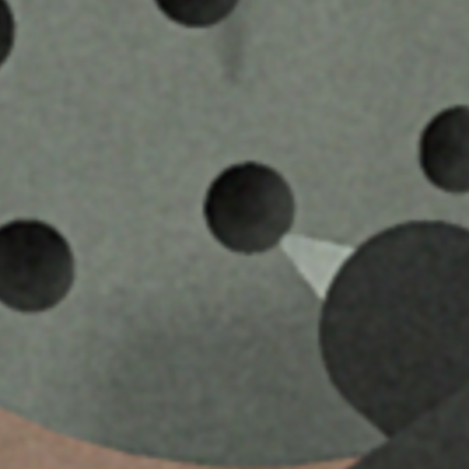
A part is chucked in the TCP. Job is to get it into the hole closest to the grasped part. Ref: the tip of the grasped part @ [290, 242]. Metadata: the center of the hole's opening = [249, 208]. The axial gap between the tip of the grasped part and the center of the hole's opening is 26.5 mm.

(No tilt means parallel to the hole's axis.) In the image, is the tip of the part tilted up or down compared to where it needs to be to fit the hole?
down

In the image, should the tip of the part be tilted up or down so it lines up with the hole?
up

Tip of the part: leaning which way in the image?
Left

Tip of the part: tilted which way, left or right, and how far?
4.0° to the left

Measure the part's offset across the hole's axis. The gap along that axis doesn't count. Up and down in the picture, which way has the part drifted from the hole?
Up
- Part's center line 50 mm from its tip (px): [450, 343]
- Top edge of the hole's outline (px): [247, 161]
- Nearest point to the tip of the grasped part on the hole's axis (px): [288, 250]
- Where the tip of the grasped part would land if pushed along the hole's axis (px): [251, 201]
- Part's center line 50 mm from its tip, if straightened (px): [414, 367]
